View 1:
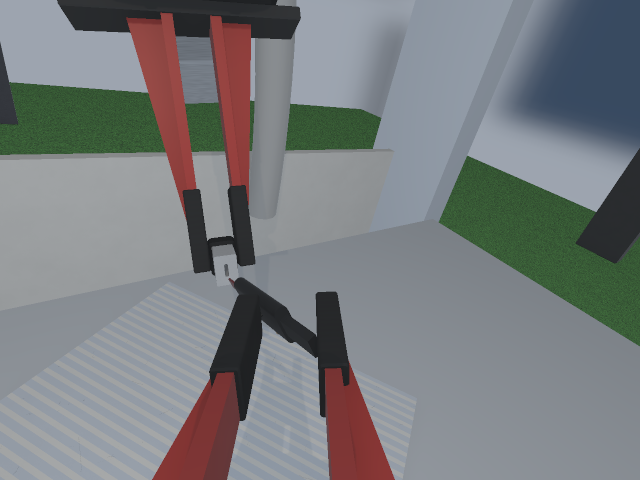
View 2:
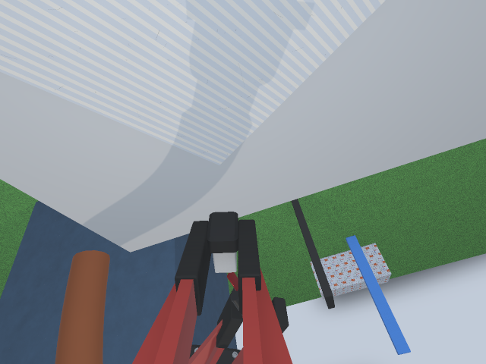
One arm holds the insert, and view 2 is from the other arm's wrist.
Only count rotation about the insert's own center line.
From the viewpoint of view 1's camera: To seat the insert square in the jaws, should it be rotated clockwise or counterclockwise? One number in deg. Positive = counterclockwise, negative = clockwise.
-22
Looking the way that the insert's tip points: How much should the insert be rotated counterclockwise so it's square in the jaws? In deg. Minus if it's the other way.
-22
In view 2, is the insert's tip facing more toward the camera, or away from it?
toward
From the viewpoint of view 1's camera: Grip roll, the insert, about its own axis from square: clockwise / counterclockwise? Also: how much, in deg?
counterclockwise, 22 degrees
